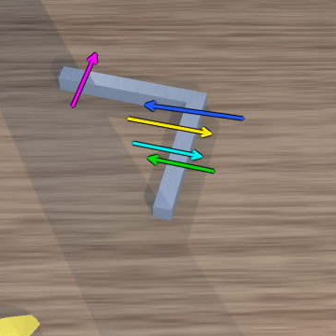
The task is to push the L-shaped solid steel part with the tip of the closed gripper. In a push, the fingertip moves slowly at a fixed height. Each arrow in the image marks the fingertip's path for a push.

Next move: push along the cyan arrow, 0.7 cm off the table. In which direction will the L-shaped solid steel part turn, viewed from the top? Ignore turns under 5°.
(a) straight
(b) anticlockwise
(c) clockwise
b
